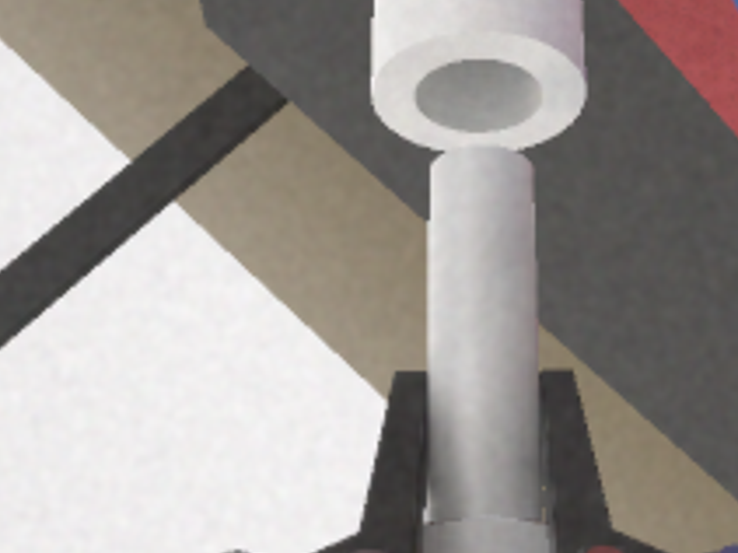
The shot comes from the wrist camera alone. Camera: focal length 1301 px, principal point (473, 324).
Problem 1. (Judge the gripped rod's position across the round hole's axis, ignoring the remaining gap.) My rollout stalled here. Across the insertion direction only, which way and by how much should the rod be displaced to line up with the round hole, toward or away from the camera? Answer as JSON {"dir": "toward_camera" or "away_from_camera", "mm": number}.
{"dir": "toward_camera", "mm": 6.0}

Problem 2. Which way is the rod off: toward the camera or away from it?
Away from the camera, 6.0 mm.

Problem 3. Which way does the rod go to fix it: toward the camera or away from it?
Toward the camera, 6.0 mm.
